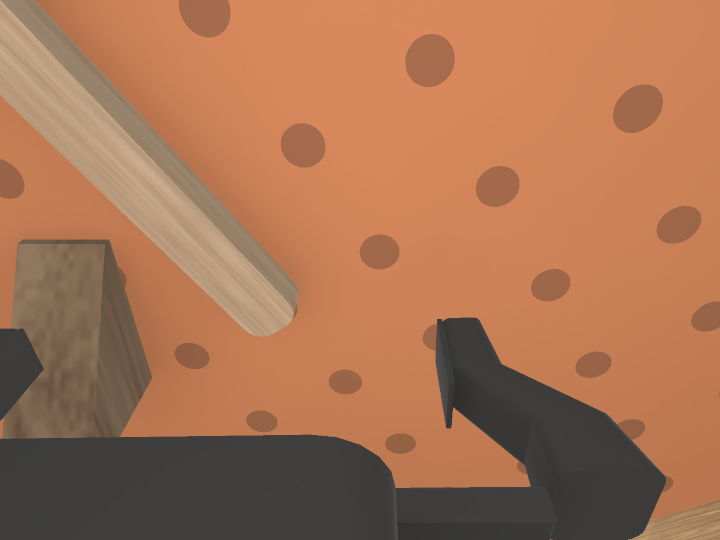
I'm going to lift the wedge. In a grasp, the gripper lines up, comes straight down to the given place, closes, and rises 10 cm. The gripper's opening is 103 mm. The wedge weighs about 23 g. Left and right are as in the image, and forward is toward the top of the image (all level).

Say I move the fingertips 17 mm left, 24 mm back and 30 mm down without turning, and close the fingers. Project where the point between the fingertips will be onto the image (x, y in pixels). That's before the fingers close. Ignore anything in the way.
(213, 342)

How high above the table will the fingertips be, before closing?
7 mm

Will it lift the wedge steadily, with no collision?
No
